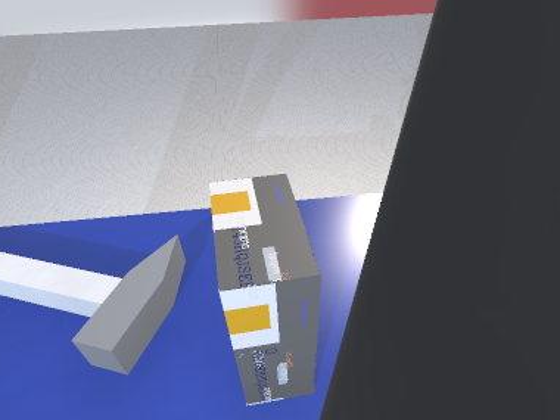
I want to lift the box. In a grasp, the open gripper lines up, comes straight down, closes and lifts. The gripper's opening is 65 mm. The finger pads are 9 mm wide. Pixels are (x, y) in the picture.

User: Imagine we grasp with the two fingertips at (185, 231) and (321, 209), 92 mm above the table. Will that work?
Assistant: Yes
